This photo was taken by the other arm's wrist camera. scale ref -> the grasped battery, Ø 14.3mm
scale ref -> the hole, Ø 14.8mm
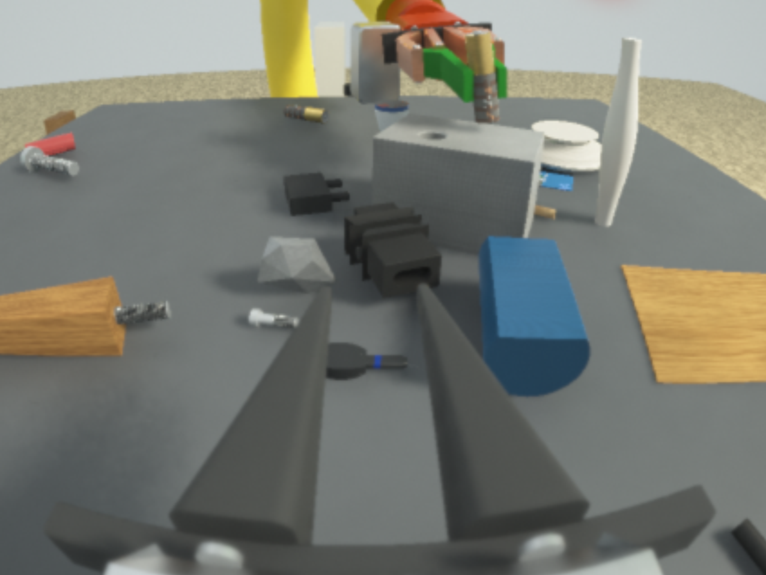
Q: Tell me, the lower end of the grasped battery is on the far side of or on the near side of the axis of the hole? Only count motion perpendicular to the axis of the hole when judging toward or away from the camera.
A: far side
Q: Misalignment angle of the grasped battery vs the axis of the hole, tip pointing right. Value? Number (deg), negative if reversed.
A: 9.9
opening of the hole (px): (432, 135)
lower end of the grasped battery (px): (487, 120)
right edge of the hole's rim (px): (446, 135)
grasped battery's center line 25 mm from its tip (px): (482, 77)
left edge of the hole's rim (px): (419, 134)
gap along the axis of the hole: 6.1 mm
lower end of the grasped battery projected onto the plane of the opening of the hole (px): (486, 130)
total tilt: 10.0 degrees
